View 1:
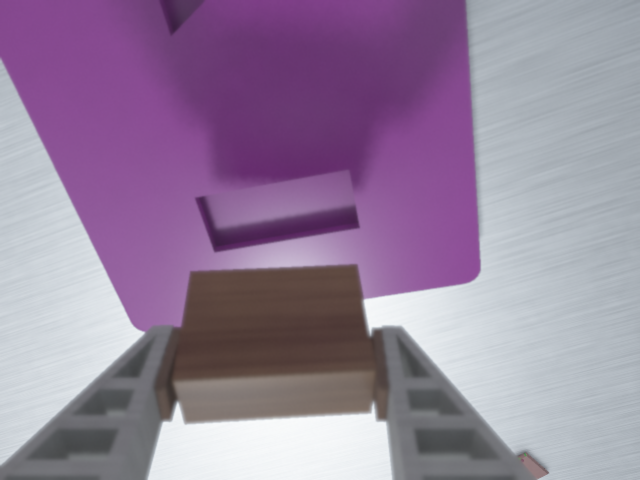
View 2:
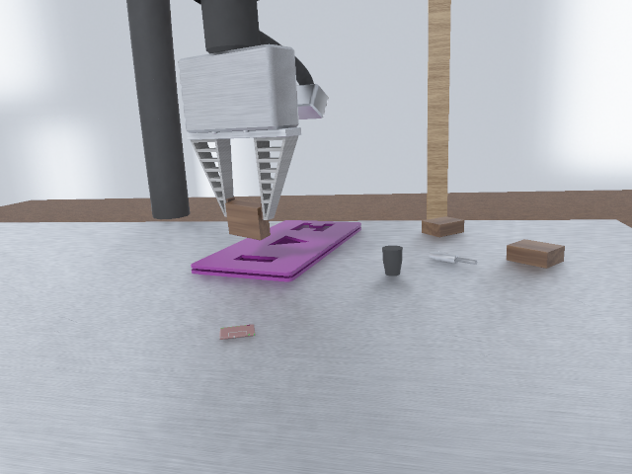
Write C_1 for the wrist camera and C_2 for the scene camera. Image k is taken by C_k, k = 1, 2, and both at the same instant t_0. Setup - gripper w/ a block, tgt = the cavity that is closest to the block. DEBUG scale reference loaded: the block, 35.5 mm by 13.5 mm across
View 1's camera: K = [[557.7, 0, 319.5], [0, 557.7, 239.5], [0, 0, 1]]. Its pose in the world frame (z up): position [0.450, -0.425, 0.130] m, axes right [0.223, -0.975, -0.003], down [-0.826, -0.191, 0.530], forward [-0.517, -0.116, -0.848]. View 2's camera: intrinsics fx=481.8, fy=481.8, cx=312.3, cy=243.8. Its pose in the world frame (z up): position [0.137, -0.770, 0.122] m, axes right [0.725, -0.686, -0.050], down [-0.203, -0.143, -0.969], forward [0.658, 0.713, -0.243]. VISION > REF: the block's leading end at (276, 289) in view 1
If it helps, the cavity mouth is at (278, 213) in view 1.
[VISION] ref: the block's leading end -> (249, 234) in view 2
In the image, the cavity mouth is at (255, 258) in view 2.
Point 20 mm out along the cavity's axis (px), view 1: (272, 257)
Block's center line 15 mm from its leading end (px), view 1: (276, 341)
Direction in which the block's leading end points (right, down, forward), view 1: [-0.07, -0.63, 0.77]
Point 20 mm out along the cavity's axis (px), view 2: (254, 236)
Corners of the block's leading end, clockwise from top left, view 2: (229, 234), (239, 229), (270, 235), (260, 240)
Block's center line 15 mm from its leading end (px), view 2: (247, 218)
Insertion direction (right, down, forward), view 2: [0.05, 0.97, 0.24]
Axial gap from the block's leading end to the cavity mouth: 23.2 mm
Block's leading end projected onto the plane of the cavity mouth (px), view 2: (251, 260)
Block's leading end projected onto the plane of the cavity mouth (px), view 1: (282, 234)

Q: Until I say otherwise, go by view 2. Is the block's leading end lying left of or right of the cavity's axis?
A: Left

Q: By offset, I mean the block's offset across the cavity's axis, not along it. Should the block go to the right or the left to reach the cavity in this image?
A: The right

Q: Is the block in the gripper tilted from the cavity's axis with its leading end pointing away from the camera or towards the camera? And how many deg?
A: 8 deg away

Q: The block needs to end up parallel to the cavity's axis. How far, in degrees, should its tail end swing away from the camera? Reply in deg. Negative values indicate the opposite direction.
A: +8

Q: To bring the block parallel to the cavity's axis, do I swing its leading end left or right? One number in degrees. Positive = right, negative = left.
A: -2

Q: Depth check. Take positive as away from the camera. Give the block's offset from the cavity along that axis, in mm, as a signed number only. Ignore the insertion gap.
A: -5.2

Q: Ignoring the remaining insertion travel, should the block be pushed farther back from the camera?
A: Yes.

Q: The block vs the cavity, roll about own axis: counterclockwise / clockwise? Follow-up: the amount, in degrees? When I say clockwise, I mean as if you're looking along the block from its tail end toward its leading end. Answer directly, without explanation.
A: 11 deg clockwise

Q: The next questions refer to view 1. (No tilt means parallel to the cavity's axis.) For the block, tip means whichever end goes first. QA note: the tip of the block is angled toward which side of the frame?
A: Left

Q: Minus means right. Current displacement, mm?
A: -1.6 mm

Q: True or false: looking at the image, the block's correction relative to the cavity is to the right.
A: False
